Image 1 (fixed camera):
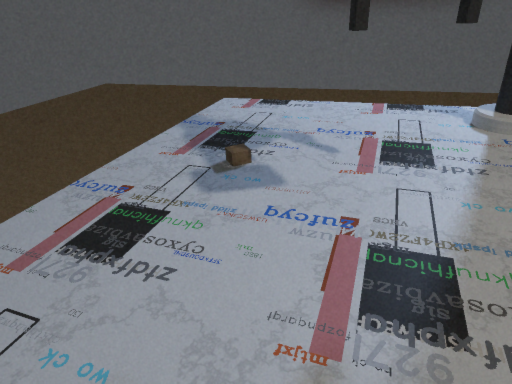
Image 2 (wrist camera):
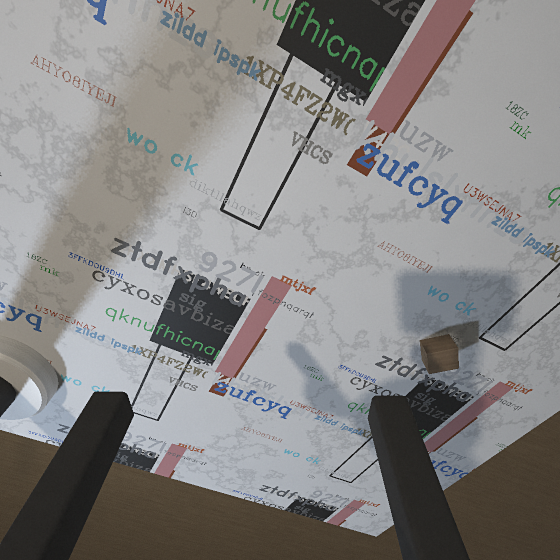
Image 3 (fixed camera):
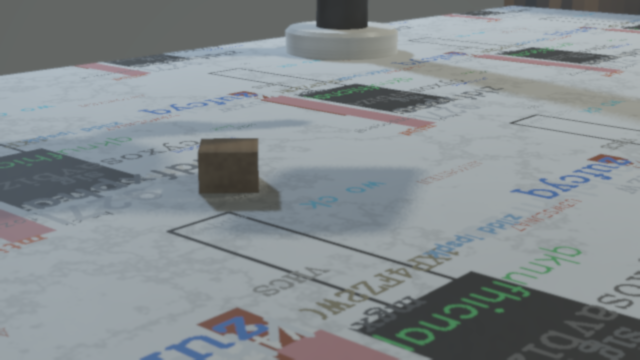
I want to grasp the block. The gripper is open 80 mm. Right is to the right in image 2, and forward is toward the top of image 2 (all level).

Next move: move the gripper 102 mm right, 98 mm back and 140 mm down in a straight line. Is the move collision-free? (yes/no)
no
